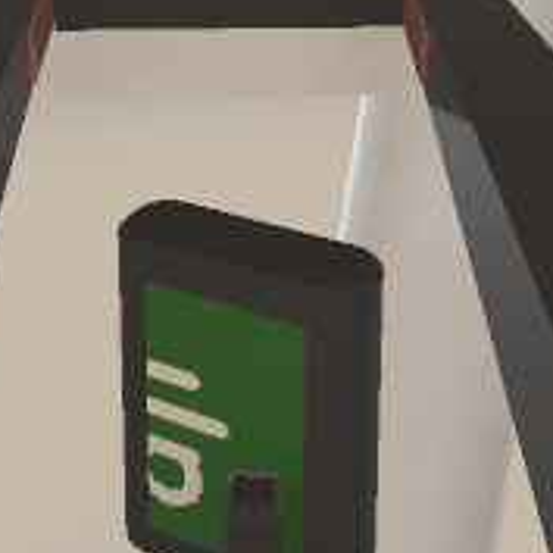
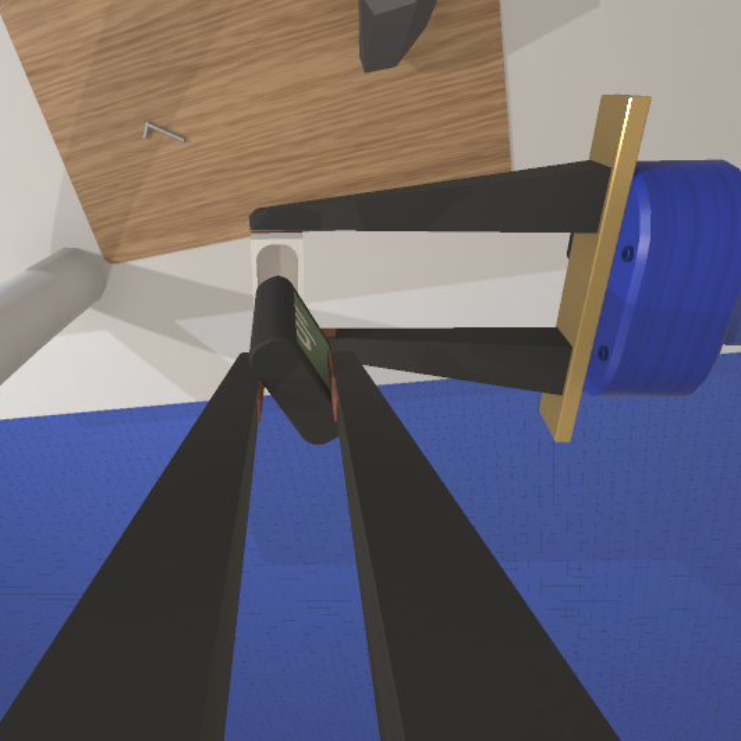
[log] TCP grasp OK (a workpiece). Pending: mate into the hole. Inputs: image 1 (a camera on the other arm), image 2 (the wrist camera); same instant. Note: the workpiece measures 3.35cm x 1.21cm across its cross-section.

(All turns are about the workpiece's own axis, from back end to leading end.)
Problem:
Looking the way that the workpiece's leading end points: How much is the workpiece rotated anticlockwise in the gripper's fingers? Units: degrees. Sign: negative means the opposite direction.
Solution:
30
